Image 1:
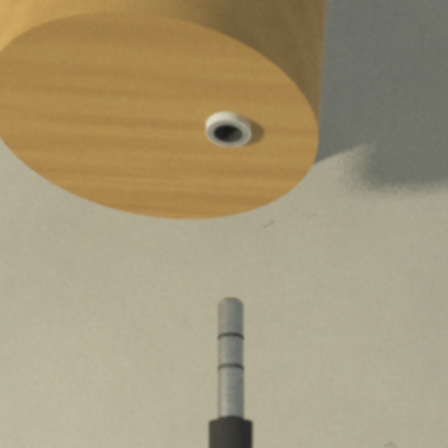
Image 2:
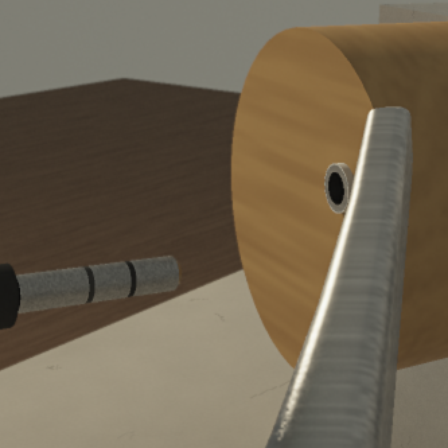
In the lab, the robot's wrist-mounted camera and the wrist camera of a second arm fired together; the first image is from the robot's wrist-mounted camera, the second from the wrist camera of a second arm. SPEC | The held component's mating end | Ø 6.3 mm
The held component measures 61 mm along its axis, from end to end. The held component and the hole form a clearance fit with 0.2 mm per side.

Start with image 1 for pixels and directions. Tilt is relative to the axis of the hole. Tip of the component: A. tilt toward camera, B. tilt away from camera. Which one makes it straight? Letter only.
A

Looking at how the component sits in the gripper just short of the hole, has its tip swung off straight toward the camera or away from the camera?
Its tip has swung 3° away from the camera.

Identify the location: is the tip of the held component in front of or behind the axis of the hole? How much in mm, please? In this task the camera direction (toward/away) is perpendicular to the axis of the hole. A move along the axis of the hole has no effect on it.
Behind, 10.9 mm

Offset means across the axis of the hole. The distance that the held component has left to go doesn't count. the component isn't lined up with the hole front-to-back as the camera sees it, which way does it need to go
forward, toward the camera

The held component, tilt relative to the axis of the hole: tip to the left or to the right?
Left

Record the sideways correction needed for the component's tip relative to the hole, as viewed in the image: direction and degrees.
Right, 4°
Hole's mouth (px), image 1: (228, 133)
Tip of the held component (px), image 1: (230, 300)
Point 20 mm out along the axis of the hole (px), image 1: (222, 219)
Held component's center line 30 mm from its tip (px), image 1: (230, 422)
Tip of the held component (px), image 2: (176, 272)
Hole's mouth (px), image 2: (336, 188)
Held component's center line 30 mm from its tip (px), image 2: (8, 295)
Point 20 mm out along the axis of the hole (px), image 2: (245, 200)
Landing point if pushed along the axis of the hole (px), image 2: (342, 244)
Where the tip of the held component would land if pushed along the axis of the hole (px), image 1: (240, 161)

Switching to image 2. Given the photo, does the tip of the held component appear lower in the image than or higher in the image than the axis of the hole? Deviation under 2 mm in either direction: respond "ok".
Lower

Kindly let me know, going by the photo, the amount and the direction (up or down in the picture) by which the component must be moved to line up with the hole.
Up, 11.3 mm
